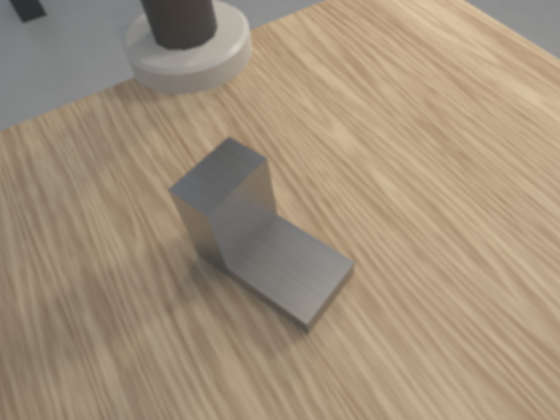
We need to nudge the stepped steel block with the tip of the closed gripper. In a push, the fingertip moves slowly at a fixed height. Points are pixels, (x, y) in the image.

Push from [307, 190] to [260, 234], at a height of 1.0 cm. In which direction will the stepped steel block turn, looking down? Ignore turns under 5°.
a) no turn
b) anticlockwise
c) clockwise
a
